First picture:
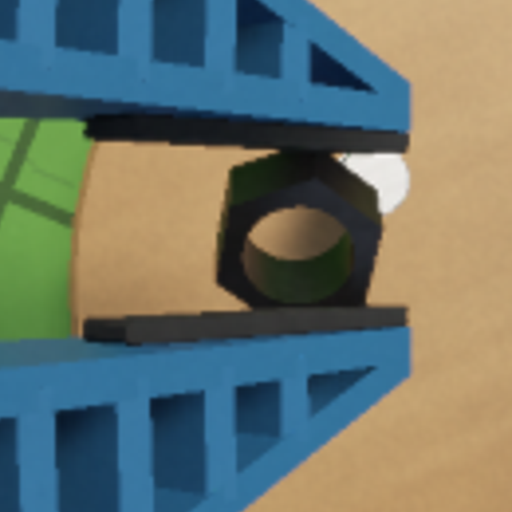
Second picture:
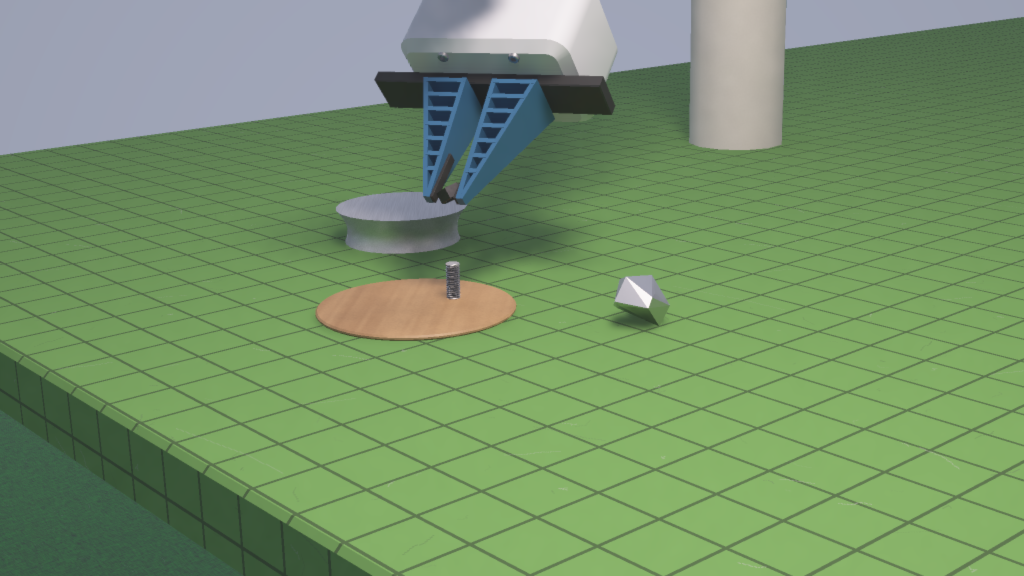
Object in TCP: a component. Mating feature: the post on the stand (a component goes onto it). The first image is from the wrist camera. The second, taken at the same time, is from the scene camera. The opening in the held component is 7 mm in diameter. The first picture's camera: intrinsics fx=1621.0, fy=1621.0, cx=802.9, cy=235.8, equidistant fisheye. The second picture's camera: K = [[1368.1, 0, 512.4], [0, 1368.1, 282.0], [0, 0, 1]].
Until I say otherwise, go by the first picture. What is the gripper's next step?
Tilt the component's rear end 33 degrees toward the top of the picture, pivoting on its leading end. Move the component 8.5 mm to the right and 3.6 mm toward the top of the picture. Then slide it straight on.
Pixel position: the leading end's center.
(296, 213)
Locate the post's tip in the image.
(374, 180)
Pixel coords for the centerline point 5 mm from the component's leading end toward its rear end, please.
(298, 255)
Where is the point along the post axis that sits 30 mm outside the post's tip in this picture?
(438, 155)
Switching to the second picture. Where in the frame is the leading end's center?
(453, 198)
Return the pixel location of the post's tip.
(452, 263)
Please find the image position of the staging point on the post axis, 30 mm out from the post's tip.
(450, 192)
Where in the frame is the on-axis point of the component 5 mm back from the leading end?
(447, 188)
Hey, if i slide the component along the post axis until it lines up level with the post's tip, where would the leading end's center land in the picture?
(455, 257)
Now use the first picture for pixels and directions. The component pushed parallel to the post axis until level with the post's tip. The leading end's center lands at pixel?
(269, 223)
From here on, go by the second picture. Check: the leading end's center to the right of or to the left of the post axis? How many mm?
right, 1.2 mm
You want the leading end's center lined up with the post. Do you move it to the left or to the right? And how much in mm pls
left, 1.2 mm
